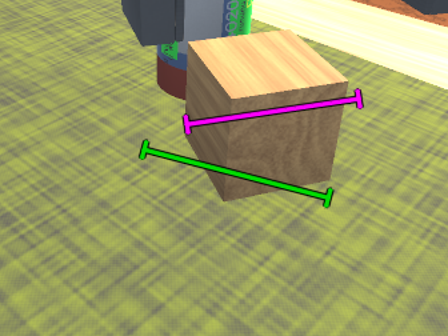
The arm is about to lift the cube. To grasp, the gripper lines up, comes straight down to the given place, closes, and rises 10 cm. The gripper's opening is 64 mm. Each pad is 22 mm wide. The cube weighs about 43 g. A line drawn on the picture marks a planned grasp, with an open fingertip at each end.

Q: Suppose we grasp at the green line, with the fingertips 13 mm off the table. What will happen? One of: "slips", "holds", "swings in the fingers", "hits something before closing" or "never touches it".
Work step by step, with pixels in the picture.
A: Open fingertips: (144, 149) and (328, 197)
Way in: clear.
The fingers overlap it by 29 mm from their tips.
They meet a corner or a slope.
That's too steep for friction to hold.
Answer: slips
